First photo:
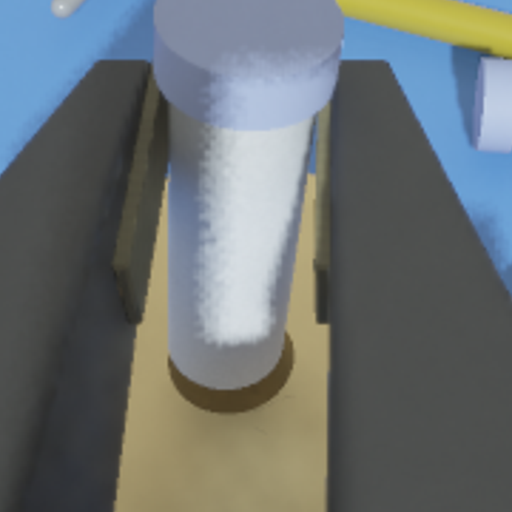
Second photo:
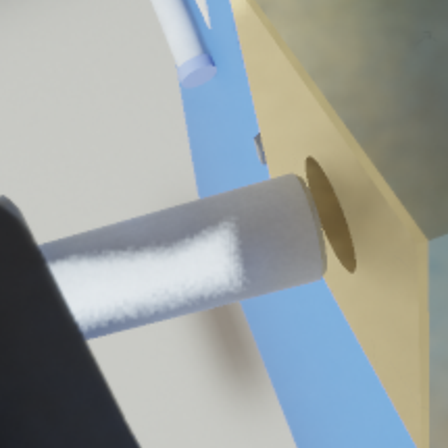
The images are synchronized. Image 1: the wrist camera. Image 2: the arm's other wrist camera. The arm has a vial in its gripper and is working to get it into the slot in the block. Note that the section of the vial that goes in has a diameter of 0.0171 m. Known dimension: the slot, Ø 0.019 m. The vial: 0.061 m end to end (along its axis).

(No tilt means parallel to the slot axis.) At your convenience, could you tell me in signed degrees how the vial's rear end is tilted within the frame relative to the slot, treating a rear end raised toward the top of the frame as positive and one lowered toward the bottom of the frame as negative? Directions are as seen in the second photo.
+6°
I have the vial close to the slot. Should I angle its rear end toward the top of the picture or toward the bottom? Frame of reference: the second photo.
Bottom
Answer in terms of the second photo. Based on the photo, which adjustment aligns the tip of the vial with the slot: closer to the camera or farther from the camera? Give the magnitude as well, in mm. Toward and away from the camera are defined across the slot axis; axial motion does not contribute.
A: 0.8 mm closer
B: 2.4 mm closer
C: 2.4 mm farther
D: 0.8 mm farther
A
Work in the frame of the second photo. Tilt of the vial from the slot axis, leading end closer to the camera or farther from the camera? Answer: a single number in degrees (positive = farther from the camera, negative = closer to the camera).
1
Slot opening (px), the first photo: [231, 356]
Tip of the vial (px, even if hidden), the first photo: [225, 343]
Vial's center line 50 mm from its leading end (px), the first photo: [244, 91]
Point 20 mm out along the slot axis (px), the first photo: [223, 277]
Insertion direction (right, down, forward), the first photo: [-0.02, 0.70, 0.72]
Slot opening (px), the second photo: [329, 215]
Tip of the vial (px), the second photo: [311, 225]
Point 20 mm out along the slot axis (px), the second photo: [203, 263]
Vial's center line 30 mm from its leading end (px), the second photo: [121, 276]
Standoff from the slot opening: 2.9 mm
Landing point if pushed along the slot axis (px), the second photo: [329, 218]
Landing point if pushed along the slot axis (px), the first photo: [226, 353]
